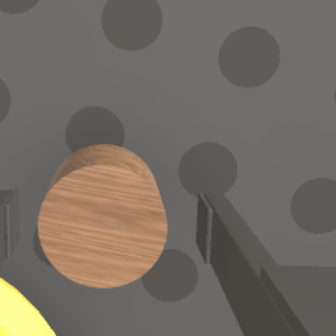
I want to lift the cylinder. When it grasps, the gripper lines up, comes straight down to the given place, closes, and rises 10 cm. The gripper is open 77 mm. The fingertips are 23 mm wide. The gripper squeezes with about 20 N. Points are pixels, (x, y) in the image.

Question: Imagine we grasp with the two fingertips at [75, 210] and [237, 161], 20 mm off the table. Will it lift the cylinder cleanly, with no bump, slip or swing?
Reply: No
